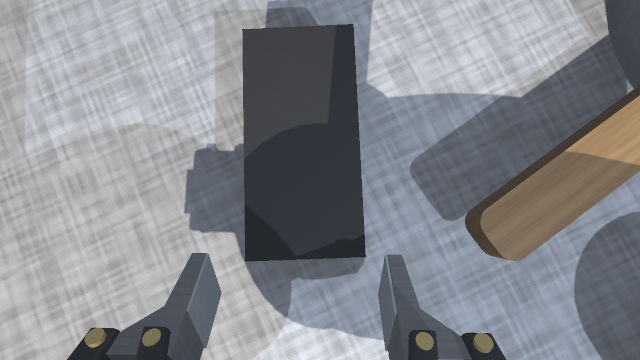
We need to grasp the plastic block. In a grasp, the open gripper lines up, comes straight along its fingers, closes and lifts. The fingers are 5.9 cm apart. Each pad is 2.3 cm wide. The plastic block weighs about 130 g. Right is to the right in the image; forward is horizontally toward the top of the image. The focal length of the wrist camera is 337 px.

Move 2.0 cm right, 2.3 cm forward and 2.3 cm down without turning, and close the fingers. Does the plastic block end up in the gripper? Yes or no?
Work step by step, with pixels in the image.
Open fingertips: [281, 210] and [419, 211]
Their height above the table: 1.6 cm
Way in: a finger hits the plastic block at [257, 261].
Answer: No

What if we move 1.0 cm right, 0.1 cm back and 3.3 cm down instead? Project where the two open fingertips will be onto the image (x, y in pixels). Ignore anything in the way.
[260, 264] and [390, 266]

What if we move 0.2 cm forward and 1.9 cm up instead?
[194, 279] and [391, 281]

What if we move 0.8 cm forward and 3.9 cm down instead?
[243, 244] and [367, 245]
